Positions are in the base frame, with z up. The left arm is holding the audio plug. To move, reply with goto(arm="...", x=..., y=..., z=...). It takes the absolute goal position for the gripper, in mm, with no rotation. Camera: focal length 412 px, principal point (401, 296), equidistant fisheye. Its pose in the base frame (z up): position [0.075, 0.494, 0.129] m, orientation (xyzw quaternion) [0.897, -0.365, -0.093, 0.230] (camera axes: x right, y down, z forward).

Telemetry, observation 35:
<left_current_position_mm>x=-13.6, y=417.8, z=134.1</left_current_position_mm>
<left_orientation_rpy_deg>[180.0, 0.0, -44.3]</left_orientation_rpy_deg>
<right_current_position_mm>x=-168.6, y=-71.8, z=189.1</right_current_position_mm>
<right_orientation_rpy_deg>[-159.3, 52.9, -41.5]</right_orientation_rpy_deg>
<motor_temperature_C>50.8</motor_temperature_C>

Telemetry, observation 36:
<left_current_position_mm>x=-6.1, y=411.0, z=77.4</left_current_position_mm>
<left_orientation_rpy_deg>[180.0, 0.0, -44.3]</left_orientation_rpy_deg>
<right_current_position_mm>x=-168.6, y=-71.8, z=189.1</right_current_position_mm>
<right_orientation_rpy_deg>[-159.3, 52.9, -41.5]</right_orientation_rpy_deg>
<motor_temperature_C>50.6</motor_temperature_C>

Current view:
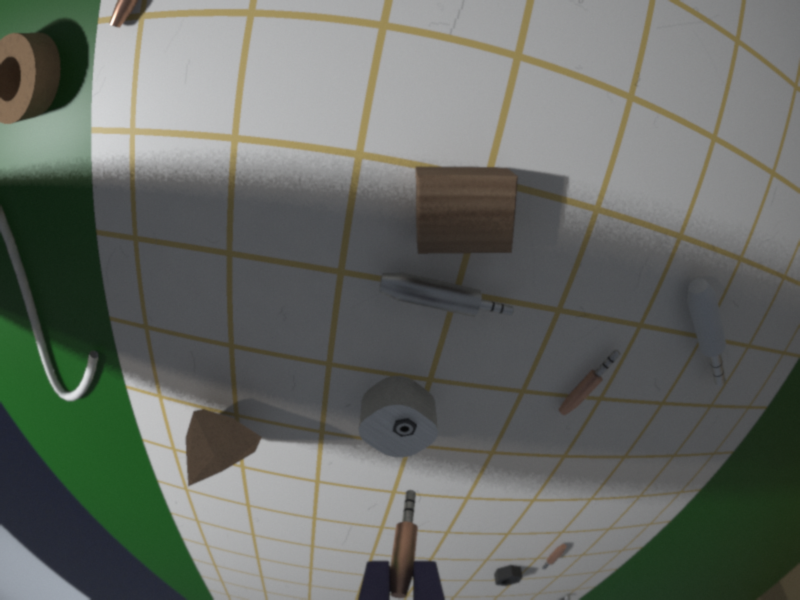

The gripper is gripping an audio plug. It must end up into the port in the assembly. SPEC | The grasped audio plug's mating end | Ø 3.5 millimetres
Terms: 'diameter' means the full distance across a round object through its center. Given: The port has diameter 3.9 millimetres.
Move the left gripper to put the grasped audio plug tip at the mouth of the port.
goto(arm="left", x=-8.5, y=411.3, z=46.8)
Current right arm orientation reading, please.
[-159.3, 52.9, -41.5]
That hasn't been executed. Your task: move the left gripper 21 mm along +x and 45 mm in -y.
goto(arm="left", x=14.9, y=366.0, z=77.4)
